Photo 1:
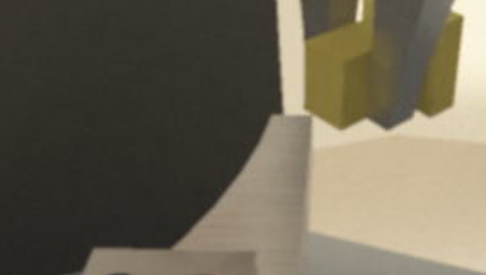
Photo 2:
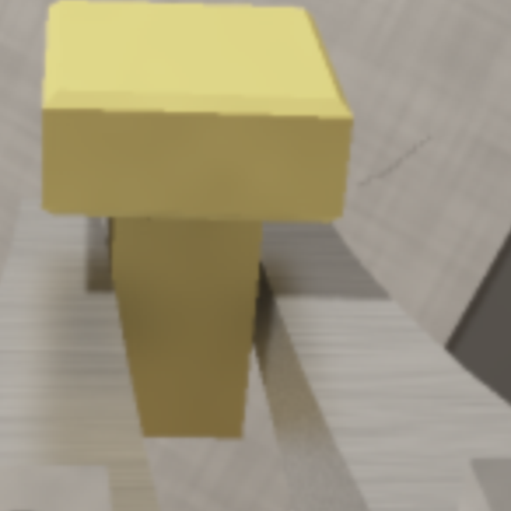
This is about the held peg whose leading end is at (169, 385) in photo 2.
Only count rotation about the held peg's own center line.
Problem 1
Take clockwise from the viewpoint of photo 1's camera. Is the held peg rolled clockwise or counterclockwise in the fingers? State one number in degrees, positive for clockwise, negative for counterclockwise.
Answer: -3
